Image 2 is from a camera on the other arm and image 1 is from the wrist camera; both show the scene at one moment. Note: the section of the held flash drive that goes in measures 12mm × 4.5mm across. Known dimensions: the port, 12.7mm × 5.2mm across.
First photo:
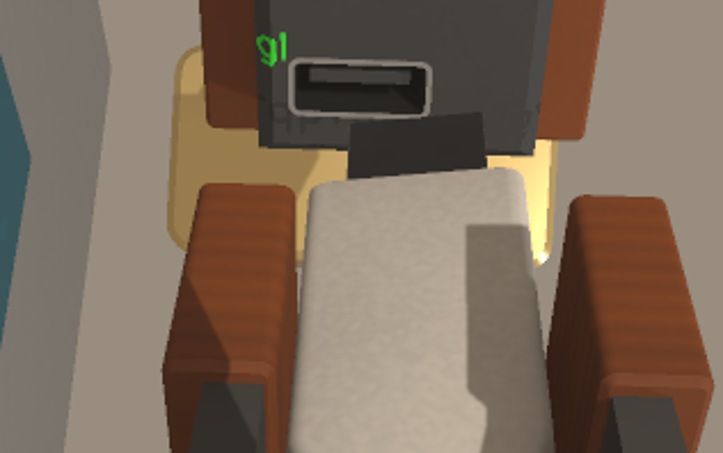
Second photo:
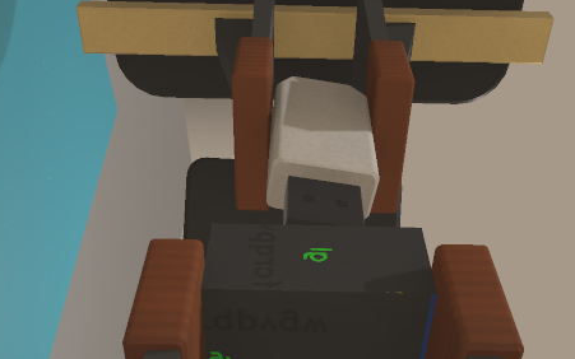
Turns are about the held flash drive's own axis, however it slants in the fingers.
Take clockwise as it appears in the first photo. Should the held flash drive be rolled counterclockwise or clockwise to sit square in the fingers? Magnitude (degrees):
8.1° clockwise
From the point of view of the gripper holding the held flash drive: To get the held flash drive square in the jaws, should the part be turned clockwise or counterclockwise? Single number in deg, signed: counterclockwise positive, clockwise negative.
-8.1
